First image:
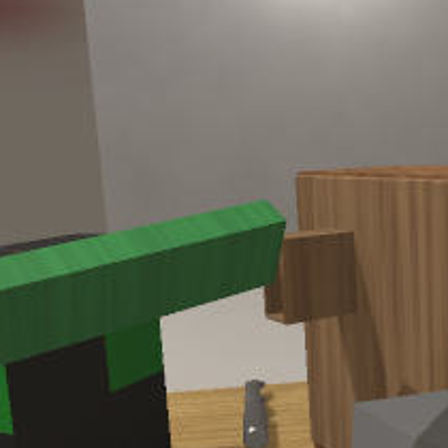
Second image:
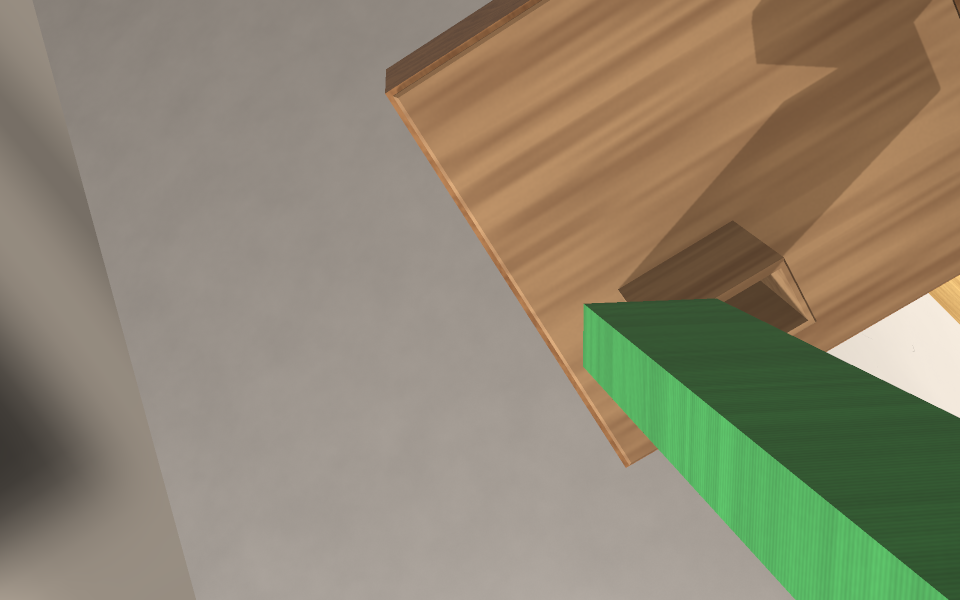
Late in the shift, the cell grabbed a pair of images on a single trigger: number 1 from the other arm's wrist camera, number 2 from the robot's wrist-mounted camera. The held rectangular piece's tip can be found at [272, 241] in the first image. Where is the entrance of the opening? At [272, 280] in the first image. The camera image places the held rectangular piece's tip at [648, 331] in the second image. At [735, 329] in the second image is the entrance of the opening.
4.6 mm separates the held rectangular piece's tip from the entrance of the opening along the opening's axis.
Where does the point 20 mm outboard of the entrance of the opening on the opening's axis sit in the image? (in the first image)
[212, 288]

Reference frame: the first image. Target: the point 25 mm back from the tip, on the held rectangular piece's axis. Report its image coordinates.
[198, 260]

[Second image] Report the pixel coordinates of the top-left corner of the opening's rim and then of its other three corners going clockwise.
[661, 338], [781, 268], [808, 320], [691, 388]

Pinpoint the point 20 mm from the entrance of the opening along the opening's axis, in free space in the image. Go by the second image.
[778, 374]

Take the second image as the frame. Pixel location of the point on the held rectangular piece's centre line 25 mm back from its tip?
[698, 367]

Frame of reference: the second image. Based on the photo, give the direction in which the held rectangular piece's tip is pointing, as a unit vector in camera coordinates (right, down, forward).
[-0.12, -0.18, 0.98]

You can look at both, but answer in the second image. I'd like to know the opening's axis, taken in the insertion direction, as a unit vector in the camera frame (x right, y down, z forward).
[-0.09, -0.33, 0.94]

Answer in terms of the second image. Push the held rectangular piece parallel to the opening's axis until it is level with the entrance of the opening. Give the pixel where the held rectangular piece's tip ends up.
[641, 322]

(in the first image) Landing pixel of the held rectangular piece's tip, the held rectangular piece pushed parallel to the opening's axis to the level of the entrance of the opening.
[285, 239]

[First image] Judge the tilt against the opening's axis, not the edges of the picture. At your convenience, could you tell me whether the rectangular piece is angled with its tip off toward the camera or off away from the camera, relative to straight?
Away

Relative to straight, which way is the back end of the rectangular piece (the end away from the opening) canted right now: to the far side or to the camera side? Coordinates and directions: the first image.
Camera side

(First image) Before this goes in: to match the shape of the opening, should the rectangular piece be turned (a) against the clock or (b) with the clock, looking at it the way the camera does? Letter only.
a

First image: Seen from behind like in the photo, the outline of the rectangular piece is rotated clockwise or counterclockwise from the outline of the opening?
clockwise

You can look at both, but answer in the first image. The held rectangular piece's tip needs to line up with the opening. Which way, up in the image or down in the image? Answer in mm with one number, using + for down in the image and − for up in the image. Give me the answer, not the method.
11.9

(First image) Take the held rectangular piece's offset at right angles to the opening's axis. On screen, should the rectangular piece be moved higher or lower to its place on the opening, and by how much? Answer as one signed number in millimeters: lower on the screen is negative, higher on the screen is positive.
-11.9 mm

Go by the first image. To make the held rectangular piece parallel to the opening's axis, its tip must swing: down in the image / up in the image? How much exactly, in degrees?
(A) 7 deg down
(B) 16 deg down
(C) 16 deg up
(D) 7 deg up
A

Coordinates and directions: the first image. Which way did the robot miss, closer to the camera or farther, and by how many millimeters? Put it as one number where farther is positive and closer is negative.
-13.0 mm

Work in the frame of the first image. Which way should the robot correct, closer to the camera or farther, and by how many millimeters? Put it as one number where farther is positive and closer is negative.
+13.0 mm
